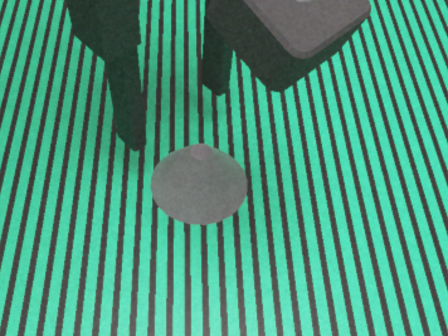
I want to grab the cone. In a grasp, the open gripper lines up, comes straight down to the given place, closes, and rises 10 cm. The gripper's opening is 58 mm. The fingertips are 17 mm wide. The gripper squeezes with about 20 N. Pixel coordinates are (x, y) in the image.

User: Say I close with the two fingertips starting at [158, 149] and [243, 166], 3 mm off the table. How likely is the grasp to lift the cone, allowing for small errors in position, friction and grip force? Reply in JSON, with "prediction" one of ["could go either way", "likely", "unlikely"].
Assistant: {"prediction": "unlikely"}
